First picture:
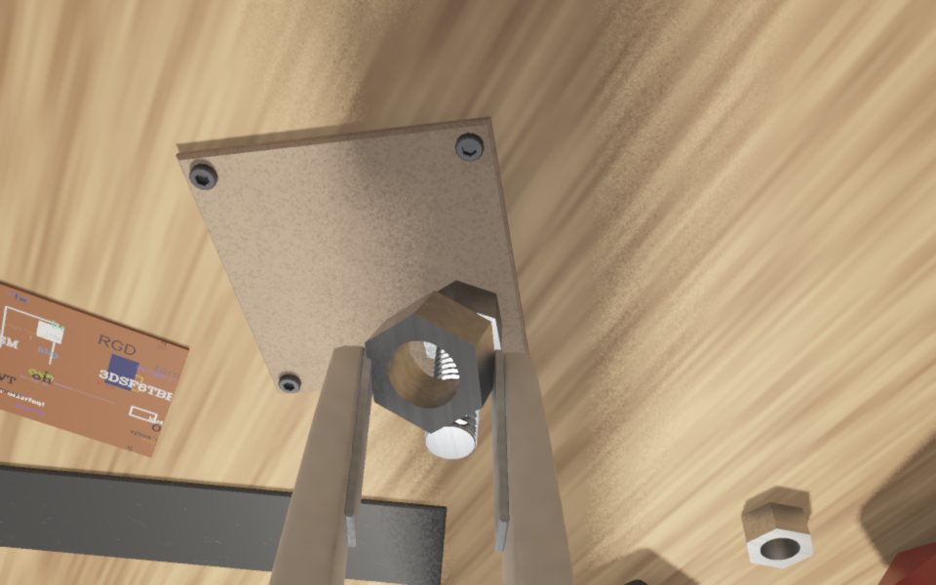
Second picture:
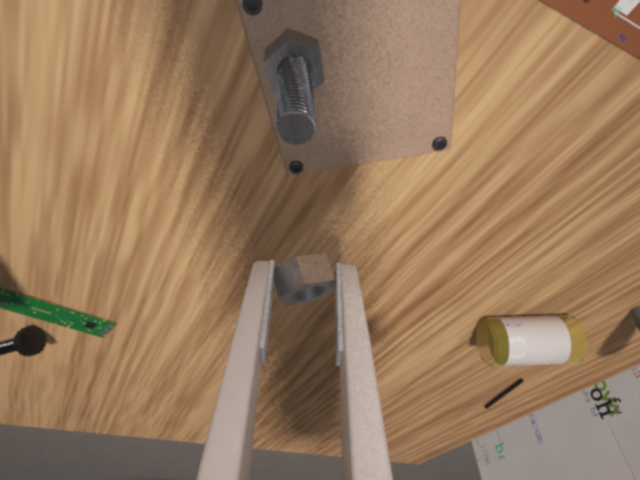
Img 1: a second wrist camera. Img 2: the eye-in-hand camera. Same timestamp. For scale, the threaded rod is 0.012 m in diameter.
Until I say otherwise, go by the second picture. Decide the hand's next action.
Swing the gripped nut's tail end 13.7° left and 16.5° closer to the camera, pivoting on its leading end. Move the gripped nut 44.6 mm closer to the camera. Then guide it straight on.
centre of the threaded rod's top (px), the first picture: [450, 443]
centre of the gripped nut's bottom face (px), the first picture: [442, 348]
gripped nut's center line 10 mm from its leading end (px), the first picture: [423, 374]
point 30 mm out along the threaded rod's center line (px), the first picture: [438, 561]
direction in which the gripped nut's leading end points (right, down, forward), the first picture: [0.29, -0.37, 0.88]
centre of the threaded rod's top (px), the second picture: [296, 129]
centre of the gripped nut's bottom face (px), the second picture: [301, 266]
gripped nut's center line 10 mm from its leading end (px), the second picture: [308, 293]
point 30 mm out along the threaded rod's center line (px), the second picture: [297, 199]
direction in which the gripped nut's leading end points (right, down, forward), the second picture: [-0.28, -0.87, 0.41]
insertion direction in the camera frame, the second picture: [-0.05, -0.74, 0.67]
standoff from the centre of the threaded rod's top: 16.4 mm
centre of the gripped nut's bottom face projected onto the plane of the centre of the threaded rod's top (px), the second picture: [300, 231]
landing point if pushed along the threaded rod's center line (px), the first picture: [449, 289]
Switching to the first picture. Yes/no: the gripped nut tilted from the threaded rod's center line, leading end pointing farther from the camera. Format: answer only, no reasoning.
yes
